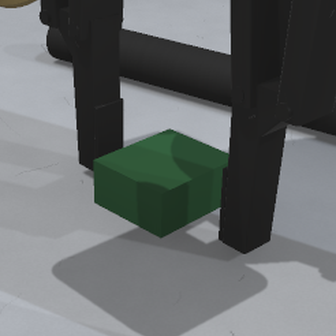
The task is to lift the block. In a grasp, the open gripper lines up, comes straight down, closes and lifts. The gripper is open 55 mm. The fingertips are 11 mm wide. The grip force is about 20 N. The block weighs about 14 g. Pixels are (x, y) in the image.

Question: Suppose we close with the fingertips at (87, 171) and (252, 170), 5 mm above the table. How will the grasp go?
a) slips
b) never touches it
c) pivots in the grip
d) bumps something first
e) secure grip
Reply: a
